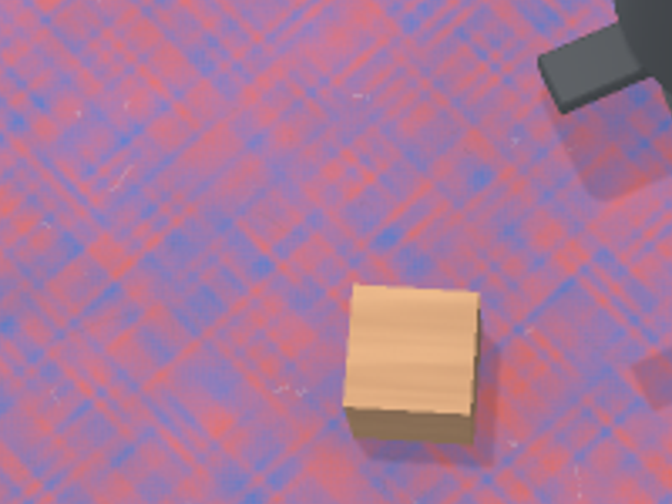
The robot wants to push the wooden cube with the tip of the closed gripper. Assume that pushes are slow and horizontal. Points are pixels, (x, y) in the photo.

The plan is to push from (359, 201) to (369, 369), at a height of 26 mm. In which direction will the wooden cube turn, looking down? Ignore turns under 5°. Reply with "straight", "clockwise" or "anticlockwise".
anticlockwise

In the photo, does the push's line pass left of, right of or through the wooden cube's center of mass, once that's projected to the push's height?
Left of it
